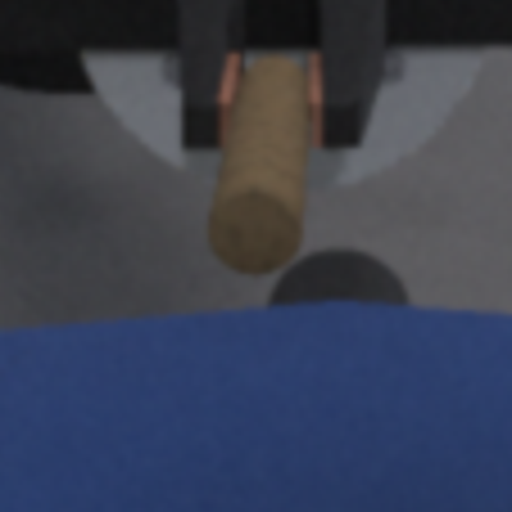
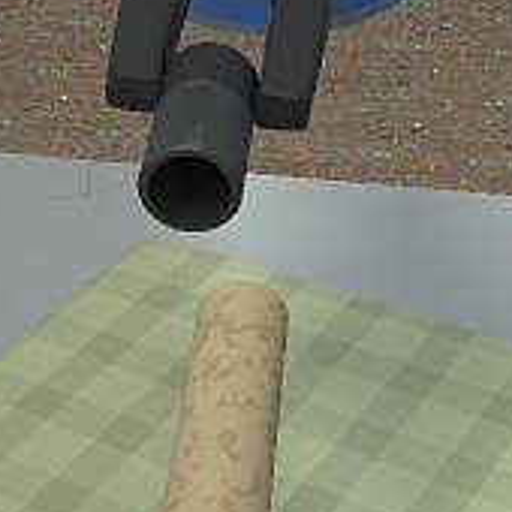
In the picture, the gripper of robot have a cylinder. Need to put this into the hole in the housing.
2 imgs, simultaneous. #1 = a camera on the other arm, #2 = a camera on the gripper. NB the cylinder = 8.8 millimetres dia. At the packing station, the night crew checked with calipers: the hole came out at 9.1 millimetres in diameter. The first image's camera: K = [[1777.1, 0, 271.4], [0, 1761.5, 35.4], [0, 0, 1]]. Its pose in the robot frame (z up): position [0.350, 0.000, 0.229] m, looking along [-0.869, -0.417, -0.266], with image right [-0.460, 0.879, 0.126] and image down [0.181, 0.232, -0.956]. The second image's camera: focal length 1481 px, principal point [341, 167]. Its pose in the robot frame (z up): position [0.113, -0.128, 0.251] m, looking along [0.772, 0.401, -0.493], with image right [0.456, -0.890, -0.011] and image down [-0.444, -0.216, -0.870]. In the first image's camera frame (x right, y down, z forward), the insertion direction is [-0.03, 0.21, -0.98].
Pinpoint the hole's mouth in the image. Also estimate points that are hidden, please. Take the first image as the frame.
[339, 315]
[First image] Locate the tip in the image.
[255, 231]
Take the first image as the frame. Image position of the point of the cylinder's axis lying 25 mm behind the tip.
[265, 157]
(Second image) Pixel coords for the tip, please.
[243, 312]
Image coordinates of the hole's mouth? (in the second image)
[189, 191]
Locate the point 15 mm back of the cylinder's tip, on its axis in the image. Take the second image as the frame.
[228, 418]
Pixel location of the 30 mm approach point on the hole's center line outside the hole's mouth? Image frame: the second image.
[151, 374]
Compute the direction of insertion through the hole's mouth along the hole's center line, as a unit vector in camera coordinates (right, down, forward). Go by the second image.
[0.03, -0.55, 0.84]
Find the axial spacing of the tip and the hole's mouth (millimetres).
20.1
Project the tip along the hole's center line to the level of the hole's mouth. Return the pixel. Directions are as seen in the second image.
[259, 196]
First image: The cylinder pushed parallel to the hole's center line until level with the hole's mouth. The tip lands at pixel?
[244, 309]
